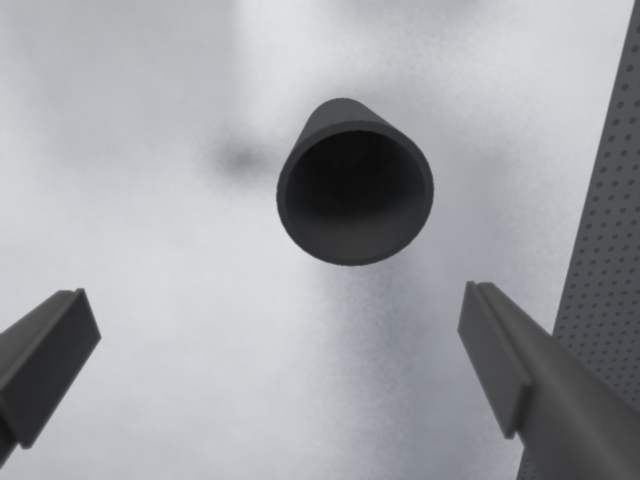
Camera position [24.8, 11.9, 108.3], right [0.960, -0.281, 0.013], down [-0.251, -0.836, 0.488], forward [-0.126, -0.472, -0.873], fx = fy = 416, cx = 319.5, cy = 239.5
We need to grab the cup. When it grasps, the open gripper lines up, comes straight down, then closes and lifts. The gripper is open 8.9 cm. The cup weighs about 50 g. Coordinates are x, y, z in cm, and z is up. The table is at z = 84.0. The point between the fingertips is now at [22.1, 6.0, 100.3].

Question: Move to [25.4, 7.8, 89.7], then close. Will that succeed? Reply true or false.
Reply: false
